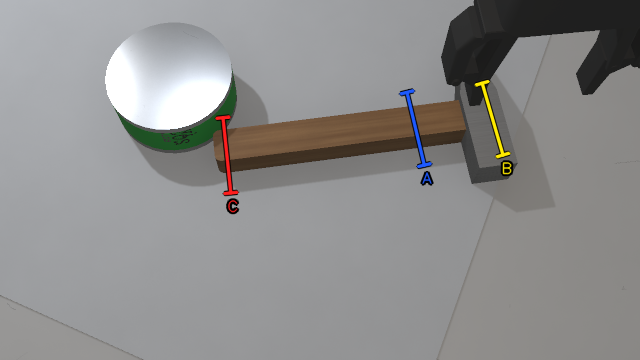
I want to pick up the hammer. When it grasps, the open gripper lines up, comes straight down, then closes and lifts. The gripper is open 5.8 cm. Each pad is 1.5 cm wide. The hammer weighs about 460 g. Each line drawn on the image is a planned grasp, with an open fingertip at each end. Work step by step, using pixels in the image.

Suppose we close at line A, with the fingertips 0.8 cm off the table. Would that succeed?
Open fingertips: [406, 92] and [424, 165]
Way in: clear.
The fingers overlap it by 1.1 cm from their tips.
Width at the pads: 2.2 cm
Once gripped, the pads press on it head-on.
Weight: about 460 g
Center of mass: [465, 122], 3.5 cm horizontally from the middle of where it's gripped
The pads can hold that.
Answer: Yes
